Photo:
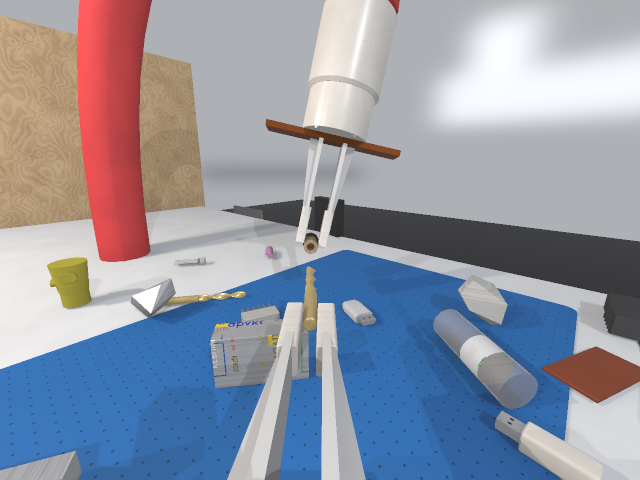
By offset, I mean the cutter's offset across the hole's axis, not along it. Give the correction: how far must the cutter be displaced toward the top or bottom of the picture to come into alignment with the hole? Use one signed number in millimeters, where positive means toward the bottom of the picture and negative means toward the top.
-4.3 mm
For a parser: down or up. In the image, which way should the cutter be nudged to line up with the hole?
up
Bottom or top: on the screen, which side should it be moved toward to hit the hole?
top
